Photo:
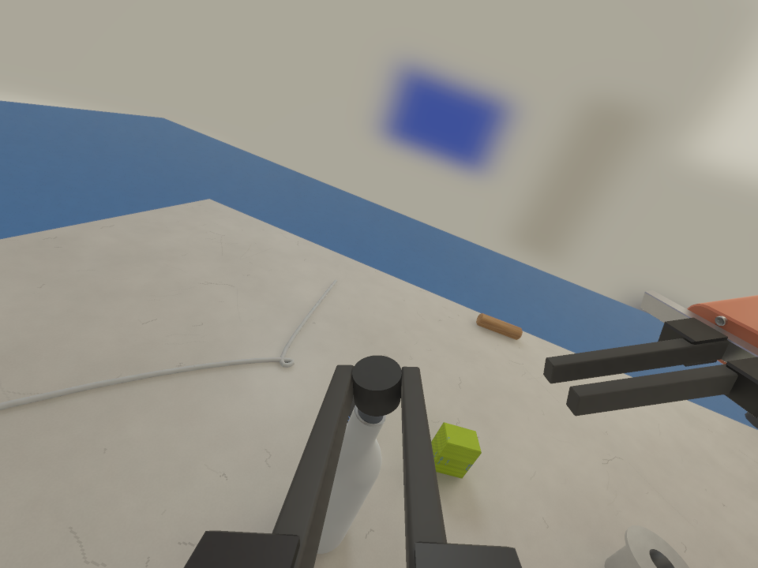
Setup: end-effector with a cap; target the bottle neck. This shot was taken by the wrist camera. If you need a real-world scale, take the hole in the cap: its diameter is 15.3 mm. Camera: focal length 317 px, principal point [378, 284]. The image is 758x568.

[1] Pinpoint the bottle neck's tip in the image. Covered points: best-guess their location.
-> [370, 411]
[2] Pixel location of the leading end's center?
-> [377, 397]
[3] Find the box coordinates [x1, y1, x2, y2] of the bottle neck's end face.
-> [354, 398, 386, 426]
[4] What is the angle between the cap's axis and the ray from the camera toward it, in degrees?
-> 42
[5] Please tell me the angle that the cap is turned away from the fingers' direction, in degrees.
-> 74
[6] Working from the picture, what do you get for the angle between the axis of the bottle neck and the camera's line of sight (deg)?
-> 43
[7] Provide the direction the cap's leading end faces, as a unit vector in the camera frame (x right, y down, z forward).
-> [0.01, 0.88, 0.47]
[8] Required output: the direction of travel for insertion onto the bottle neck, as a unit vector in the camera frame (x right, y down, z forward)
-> [-0.32, 0.84, 0.44]
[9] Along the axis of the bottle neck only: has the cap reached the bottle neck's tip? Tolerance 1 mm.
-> No
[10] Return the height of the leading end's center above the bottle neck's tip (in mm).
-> 9.3
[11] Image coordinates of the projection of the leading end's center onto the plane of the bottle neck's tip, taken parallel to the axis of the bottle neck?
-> [370, 412]
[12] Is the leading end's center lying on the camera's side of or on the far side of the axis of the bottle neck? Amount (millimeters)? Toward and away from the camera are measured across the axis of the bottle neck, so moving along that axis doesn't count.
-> 0.6 mm to the camera's side
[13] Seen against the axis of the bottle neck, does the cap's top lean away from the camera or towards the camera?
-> Towards
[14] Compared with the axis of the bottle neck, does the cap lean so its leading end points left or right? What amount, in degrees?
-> 18° right
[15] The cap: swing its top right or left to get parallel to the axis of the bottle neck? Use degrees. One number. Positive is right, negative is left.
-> +18
